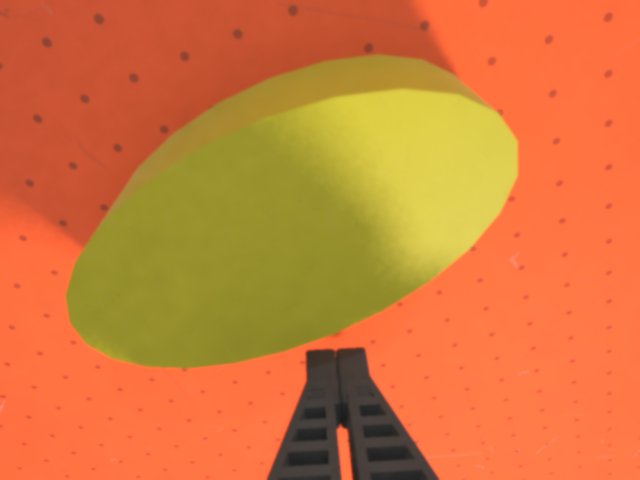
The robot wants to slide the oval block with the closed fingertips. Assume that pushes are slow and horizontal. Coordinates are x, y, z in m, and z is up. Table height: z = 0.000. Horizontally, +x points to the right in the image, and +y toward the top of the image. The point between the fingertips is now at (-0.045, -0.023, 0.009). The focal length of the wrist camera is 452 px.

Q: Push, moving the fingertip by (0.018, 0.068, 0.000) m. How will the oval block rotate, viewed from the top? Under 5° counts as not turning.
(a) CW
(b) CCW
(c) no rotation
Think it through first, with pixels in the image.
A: The push goes from (335, 361) to (418, 163).
In the image, it goes mostly up.
The center of mass is at (277, 222). Projected to the push's height, it's at (277, 213).
The push's line passes right of the center of mass.
Pushing up, right of the center of mass, turns it counterclockwise.
Answer: b
